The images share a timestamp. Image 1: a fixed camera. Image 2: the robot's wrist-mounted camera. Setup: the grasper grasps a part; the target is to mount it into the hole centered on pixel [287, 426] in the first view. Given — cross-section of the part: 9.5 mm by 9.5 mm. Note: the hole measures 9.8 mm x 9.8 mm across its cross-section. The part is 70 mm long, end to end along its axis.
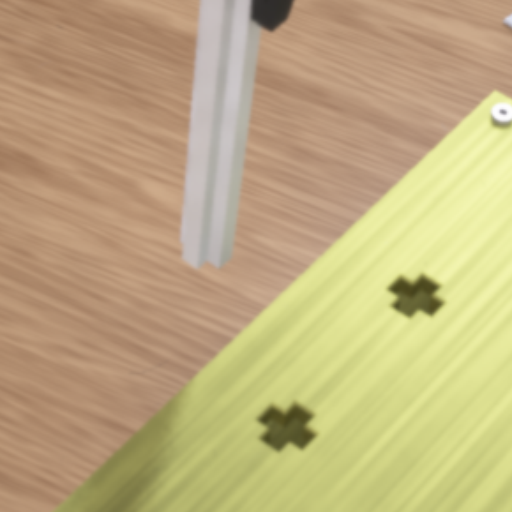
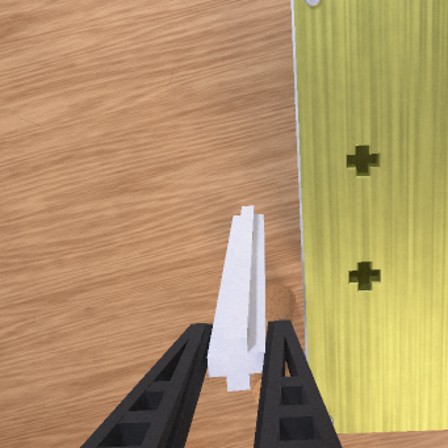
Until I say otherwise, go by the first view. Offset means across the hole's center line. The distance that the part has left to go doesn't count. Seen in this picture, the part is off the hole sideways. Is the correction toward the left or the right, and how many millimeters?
Toward the right, 15.0 mm

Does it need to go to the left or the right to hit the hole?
right

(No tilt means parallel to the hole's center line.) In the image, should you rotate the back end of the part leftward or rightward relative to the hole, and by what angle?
Leftward, 5°

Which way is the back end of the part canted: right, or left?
It's canted right.

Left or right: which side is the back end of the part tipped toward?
Right

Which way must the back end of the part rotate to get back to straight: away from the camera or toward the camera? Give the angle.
Away from the camera, 2°

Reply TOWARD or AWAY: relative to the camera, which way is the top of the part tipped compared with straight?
TOWARD

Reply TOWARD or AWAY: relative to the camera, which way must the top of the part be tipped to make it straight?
AWAY

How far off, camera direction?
39.3 mm too far from the camera.

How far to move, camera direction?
39.3 mm toward the camera.
